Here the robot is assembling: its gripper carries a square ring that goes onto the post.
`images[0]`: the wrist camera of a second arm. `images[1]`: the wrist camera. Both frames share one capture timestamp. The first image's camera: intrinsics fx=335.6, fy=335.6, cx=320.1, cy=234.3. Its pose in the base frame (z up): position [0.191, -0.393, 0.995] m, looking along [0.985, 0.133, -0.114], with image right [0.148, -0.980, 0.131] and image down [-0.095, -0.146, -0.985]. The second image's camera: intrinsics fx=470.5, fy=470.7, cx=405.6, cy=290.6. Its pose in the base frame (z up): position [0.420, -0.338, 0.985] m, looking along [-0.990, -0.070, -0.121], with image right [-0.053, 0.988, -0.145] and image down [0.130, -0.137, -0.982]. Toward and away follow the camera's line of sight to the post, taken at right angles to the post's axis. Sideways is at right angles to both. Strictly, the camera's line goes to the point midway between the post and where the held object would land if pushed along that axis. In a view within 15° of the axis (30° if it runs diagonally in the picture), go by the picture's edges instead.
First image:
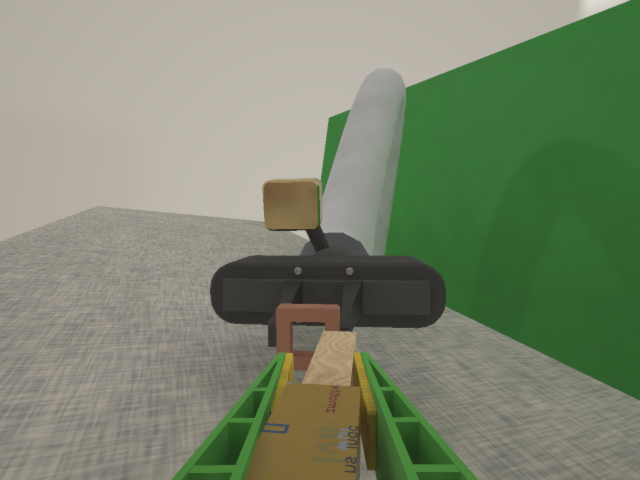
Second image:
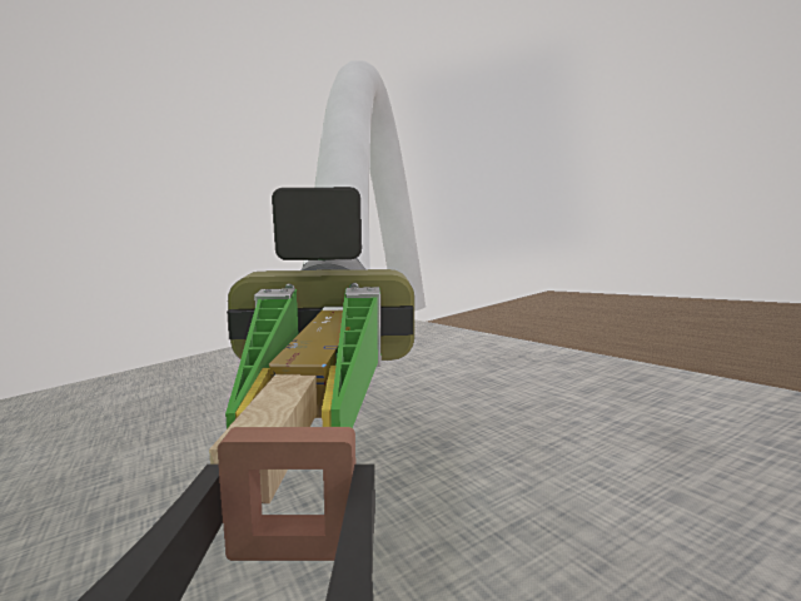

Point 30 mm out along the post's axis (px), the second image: x=162, y=589
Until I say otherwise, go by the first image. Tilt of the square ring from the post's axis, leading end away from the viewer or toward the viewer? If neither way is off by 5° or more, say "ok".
ok
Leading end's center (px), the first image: x=307, y=339
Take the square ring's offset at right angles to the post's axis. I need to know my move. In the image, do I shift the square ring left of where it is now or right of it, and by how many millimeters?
Right of it, 13.6 mm
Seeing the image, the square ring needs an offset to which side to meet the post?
The right
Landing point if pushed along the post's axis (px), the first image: x=306, y=341
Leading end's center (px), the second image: x=294, y=483
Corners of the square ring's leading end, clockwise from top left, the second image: x=229, y=426, x=355, y=426, x=357, y=538, x=237, y=538
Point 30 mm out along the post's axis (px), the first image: x=345, y=323
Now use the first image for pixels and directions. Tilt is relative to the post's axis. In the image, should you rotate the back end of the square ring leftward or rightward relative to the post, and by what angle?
Rightward, 2°
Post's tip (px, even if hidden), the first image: x=340, y=345
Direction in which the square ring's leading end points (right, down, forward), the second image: [0.00, -0.18, 0.98]
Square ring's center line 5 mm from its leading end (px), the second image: x=289, y=497
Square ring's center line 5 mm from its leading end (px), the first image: x=309, y=335
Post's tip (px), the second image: x=236, y=482
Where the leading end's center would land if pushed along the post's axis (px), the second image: x=297, y=478
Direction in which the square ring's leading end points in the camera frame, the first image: [-0.10, 0.04, -0.99]
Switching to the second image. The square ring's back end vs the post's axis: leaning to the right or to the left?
Right
